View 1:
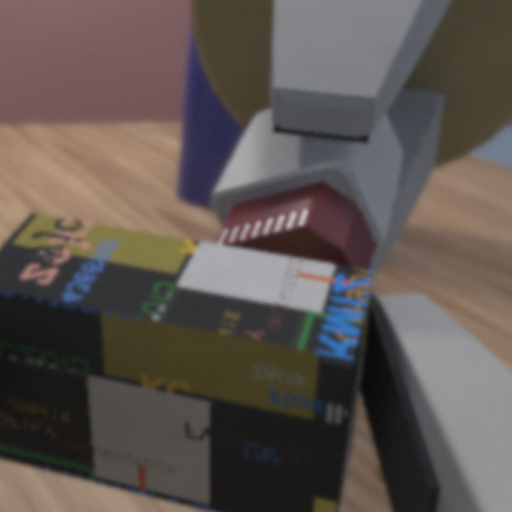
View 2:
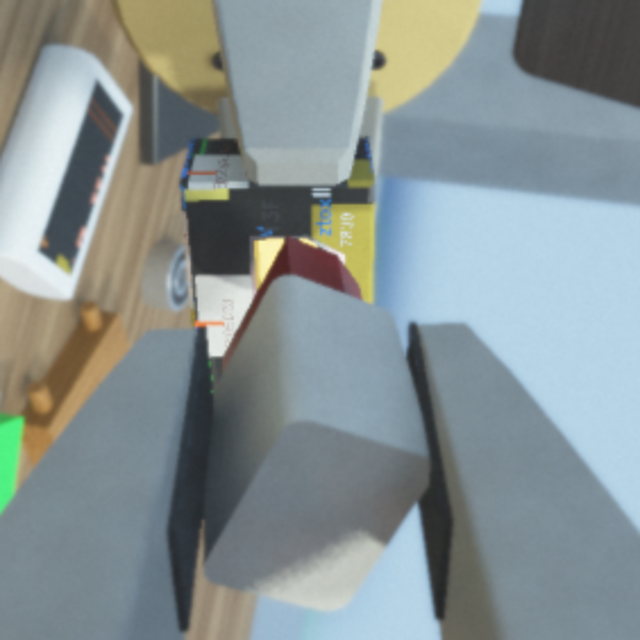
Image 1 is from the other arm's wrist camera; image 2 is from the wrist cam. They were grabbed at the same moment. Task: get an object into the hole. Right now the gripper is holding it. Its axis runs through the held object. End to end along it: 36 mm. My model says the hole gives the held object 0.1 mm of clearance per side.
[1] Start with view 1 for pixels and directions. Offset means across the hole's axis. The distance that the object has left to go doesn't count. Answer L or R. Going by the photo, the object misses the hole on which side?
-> R
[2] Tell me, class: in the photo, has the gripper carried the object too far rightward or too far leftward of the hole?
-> It has carried it too far rightward.
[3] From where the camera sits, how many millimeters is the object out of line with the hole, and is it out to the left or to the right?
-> 5.5 mm, to the right
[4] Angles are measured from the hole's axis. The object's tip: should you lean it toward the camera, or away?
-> toward
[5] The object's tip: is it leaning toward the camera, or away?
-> away
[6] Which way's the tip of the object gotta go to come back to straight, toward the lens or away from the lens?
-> Toward
